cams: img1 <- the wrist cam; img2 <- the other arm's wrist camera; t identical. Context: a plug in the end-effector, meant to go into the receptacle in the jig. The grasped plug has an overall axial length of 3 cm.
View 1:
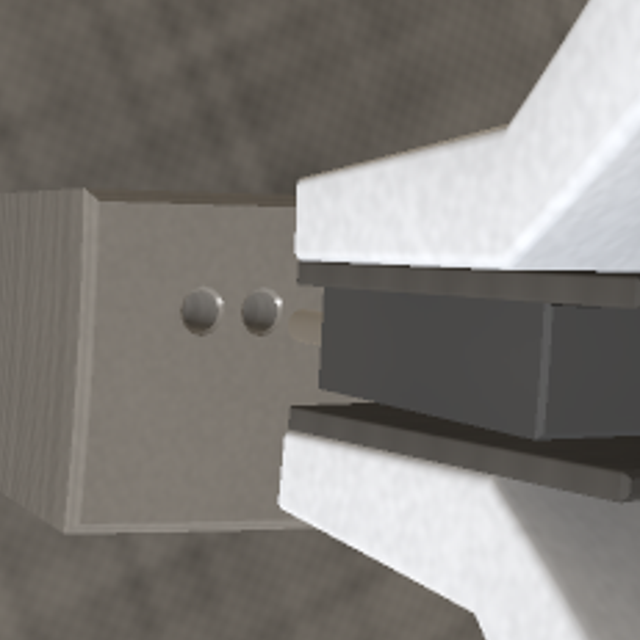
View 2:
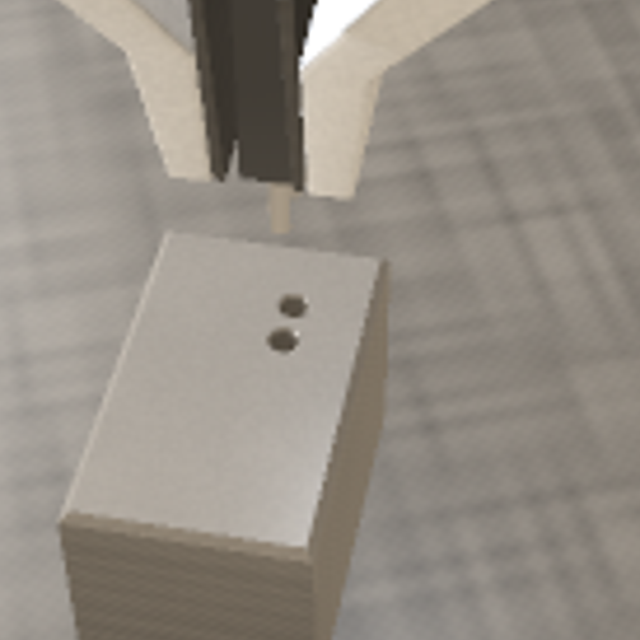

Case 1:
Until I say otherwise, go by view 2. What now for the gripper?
It's lined up and straight, so push it straight in.
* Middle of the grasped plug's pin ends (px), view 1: (334, 325)
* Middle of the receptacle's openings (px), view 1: (232, 311)
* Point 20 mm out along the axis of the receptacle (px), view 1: (366, 330)
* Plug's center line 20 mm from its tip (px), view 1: (511, 351)
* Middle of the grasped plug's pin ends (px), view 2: (286, 209)
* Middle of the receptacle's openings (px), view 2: (288, 322)
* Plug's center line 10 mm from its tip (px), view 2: (283, 129)
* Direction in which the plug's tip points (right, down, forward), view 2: [0.02, 0.66, 0.75]
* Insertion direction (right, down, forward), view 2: [0.02, 0.66, 0.75]
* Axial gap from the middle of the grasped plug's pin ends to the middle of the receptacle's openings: 1.57 cm
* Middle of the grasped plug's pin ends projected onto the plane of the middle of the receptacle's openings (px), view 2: (288, 323)
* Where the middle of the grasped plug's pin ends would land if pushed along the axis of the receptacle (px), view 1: (233, 311)
